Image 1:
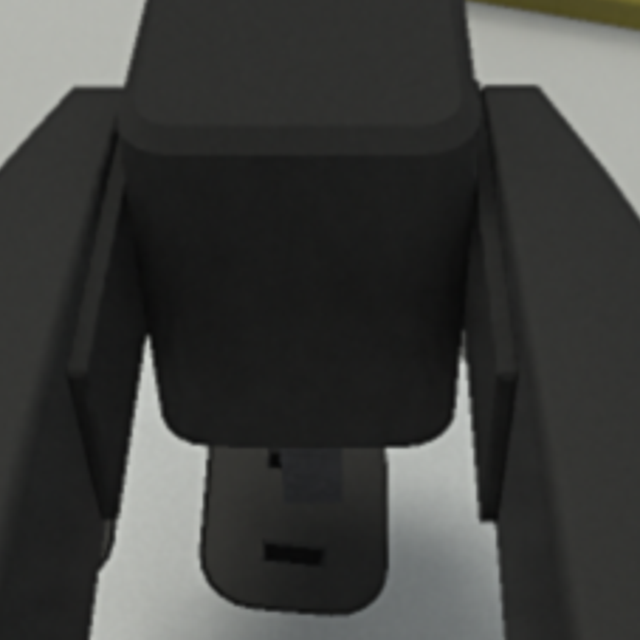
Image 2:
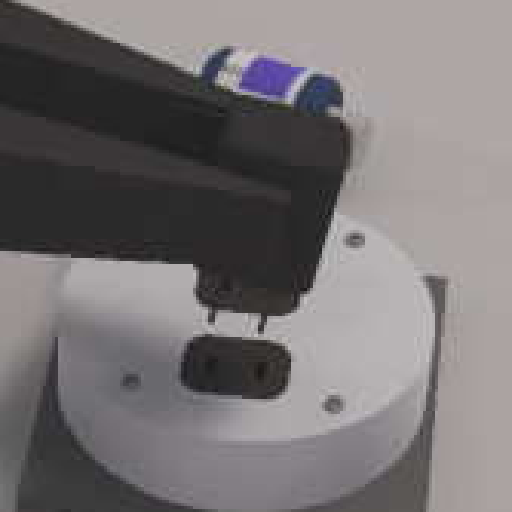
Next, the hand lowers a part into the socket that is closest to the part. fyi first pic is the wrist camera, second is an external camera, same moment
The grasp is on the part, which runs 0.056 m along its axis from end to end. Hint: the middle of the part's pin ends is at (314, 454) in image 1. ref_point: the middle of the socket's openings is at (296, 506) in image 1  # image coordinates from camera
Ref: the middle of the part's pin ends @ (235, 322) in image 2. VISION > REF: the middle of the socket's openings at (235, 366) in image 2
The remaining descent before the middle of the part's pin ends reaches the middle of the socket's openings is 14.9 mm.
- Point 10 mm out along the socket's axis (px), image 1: (308, 468)
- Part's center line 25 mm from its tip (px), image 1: (309, 294)
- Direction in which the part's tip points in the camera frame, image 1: [0.00, 0.78, 0.63]
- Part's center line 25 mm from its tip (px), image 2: (259, 238)
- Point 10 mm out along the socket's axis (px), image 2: (237, 337)
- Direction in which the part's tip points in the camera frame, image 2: [-0.19, 0.77, 0.61]
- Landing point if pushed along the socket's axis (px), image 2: (233, 366)
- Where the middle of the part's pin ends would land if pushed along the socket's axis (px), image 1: (296, 511)

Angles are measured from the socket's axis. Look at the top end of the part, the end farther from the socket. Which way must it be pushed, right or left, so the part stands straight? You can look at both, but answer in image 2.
Left

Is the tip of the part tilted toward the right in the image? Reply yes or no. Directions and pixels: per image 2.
no

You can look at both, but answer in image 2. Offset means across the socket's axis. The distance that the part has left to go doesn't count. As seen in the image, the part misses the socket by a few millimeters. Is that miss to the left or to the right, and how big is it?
To the left, 1 mm

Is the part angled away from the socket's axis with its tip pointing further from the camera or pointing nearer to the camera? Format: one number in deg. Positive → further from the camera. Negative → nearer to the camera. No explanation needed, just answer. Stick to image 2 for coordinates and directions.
-9.3

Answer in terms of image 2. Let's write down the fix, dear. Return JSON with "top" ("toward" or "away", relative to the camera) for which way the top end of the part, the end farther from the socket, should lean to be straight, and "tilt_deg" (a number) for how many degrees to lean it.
{"top": "toward", "tilt_deg": 9.3}
